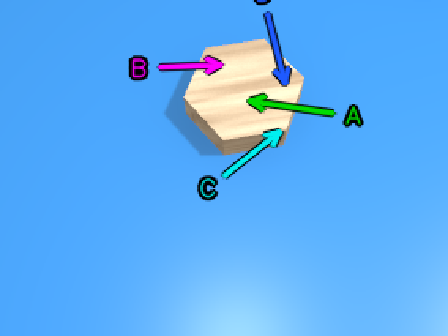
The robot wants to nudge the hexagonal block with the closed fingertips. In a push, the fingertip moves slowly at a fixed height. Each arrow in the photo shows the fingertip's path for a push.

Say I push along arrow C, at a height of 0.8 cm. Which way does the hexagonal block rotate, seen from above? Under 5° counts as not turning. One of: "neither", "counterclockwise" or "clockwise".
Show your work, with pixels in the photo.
The push goes from (224, 175) to (279, 132).
In the photo, it goes mostly right.
The center of mass is at (244, 96).
The push's line passes below the center of mass.
Pushing right, below the center of mass, turns it counterclockwise.
Answer: counterclockwise
